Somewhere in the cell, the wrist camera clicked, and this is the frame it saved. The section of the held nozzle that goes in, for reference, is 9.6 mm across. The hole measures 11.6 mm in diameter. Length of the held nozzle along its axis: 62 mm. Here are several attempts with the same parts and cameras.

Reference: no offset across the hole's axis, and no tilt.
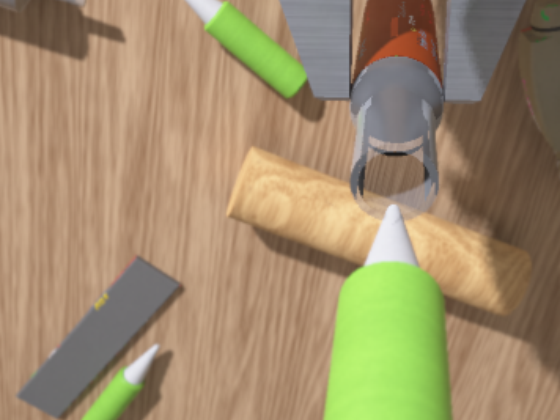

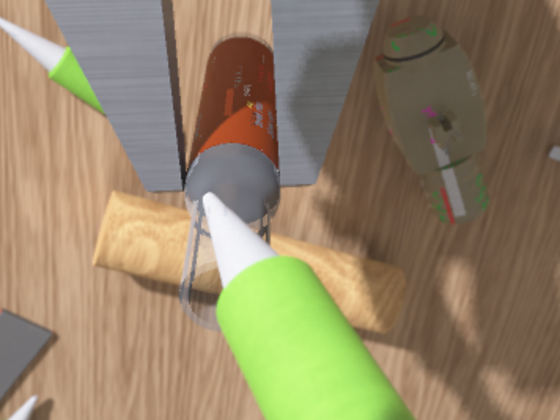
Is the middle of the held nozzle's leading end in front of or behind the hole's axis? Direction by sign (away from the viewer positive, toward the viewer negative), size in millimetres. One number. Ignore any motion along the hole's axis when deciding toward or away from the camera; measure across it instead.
-18.2

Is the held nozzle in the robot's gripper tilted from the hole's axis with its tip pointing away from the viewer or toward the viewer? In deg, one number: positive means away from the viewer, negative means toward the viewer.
-1

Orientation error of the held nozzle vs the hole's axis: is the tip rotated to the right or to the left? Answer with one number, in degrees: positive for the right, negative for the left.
-22

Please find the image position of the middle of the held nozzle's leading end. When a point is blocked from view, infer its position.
(208, 198)

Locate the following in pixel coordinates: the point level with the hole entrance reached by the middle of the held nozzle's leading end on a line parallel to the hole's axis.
(209, 196)

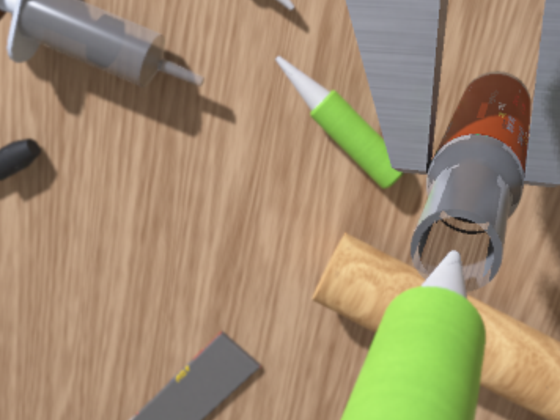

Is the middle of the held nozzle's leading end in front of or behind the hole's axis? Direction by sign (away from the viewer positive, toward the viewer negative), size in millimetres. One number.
-0.1

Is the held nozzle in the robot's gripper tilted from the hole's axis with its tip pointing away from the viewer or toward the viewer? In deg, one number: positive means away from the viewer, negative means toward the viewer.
0

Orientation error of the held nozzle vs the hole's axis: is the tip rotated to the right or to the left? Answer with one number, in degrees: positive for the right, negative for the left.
0

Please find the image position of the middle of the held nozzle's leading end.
(454, 256)

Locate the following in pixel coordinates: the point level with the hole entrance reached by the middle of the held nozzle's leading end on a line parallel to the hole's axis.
(455, 251)

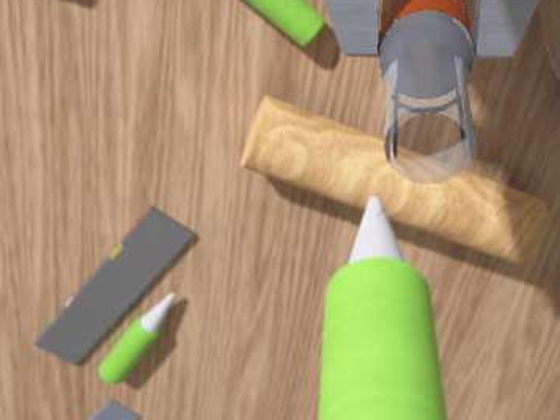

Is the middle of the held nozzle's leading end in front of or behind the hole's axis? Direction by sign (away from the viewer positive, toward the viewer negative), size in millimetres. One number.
+3.6

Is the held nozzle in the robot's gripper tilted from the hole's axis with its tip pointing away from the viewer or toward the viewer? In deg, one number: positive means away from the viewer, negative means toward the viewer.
+3

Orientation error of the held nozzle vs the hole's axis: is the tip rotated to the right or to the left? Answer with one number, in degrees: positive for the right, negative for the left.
-3

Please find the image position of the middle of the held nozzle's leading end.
(374, 202)

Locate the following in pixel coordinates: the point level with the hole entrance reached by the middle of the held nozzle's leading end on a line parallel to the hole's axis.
(377, 165)

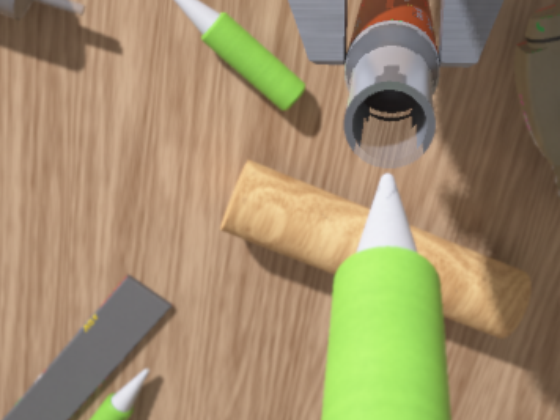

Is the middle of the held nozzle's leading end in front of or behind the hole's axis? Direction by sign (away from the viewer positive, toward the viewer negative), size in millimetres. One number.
+4.9

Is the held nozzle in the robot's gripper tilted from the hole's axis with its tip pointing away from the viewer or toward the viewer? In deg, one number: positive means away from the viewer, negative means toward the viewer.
-11

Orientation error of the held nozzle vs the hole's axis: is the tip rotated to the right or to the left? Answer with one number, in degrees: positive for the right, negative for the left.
-1

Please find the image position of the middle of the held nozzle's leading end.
(387, 179)

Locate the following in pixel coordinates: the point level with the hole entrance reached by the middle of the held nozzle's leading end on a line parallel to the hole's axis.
(388, 155)
